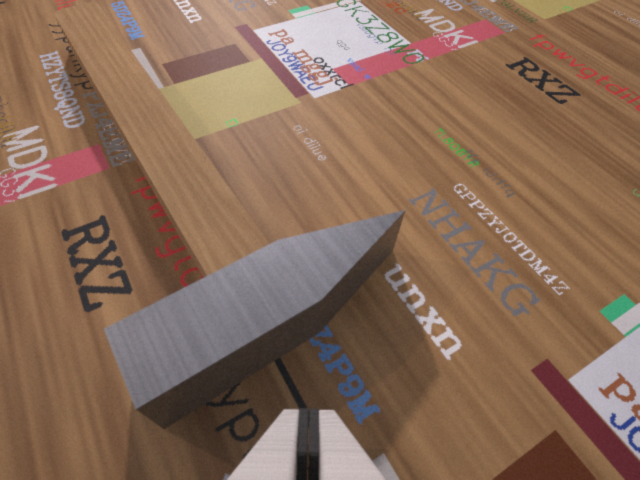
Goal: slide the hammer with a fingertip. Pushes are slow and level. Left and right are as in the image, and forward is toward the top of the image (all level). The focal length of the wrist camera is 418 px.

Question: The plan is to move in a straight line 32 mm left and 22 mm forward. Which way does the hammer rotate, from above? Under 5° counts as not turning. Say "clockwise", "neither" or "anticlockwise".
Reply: clockwise
